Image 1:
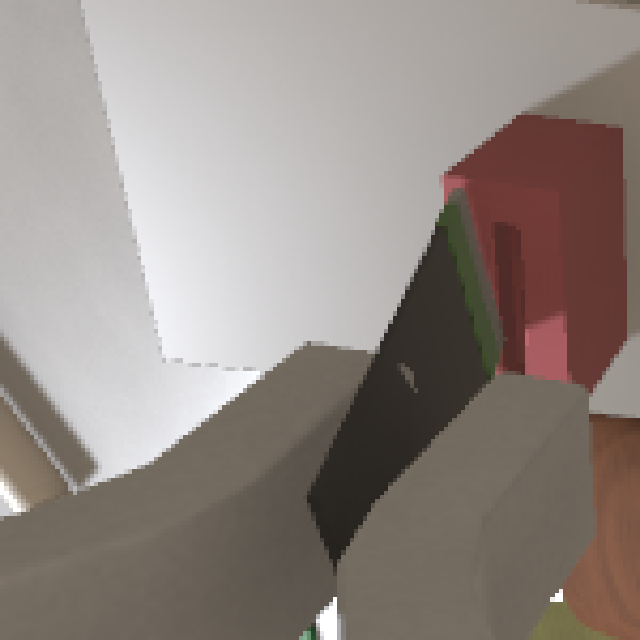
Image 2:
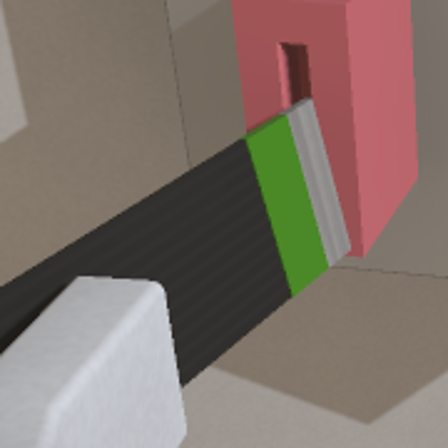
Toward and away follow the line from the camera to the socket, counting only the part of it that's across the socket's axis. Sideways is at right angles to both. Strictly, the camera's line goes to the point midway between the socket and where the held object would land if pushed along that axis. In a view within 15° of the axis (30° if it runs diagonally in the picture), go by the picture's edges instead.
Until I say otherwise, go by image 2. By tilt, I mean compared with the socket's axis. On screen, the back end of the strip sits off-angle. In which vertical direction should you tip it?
Up

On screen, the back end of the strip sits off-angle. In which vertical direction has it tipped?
Down

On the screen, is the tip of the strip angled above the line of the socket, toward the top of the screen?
Yes

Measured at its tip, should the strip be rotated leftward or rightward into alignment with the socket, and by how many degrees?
Leftward, 14°

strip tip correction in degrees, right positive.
-14

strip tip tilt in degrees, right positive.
14

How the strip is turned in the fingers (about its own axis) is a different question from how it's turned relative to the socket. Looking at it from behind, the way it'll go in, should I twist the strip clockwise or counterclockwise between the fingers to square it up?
clockwise

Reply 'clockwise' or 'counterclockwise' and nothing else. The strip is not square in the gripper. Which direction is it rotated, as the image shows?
counterclockwise

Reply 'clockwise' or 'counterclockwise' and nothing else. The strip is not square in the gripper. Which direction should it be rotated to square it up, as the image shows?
clockwise

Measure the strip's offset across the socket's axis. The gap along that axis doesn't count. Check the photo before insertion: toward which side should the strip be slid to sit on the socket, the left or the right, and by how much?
The left, 2.2 mm

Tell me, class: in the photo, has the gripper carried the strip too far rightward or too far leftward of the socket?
It has carried it too far rightward.

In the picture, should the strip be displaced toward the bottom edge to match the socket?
No

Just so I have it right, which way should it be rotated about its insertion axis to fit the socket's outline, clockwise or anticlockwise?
Clockwise
